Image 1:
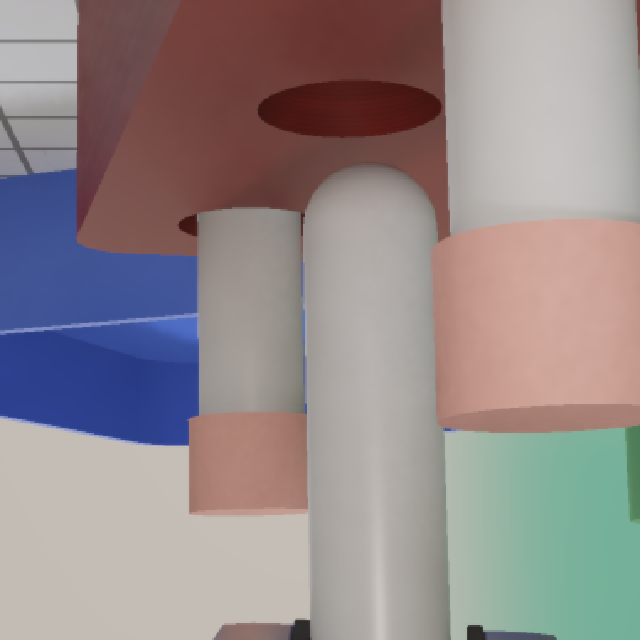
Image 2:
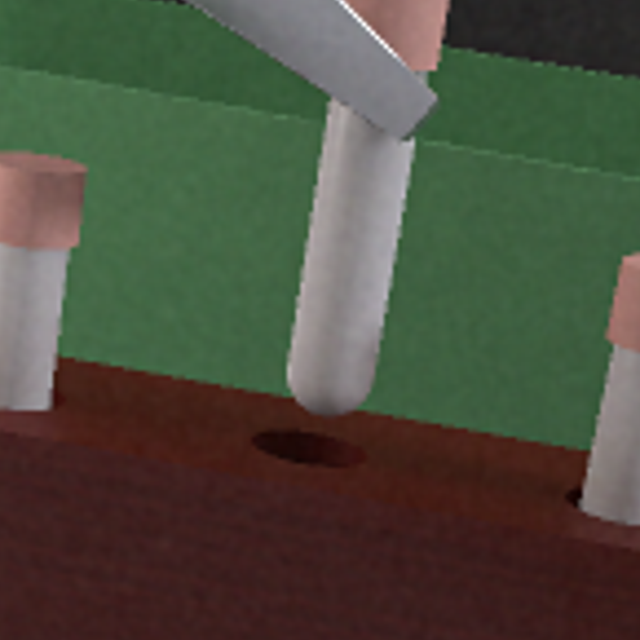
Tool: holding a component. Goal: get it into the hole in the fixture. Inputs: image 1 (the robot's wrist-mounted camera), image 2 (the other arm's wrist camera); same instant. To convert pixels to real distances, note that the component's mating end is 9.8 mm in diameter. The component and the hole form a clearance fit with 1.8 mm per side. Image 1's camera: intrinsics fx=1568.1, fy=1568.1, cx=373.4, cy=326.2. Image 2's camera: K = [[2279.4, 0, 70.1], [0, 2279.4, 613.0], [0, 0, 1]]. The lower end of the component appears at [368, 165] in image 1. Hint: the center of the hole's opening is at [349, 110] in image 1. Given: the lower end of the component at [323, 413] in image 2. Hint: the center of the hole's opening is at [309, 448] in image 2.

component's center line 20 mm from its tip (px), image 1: [375, 437]
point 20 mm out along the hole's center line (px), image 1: [356, 381]
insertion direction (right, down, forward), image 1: [-0.03, -0.98, 0.17]
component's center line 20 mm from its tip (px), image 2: [352, 240]
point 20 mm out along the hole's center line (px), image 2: [338, 275]
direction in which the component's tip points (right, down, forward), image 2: [-0.12, 0.93, 0.35]
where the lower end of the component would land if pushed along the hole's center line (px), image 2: [318, 446]
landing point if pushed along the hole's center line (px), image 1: [367, 115]
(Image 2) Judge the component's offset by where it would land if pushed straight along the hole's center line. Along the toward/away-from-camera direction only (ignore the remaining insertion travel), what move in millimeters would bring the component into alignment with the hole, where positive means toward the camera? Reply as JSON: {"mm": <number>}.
{"mm": 1.5}
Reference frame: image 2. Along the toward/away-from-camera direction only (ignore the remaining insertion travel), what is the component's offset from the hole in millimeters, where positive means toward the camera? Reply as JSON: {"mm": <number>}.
{"mm": -1.5}
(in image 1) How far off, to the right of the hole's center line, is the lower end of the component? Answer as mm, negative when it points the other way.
1.3
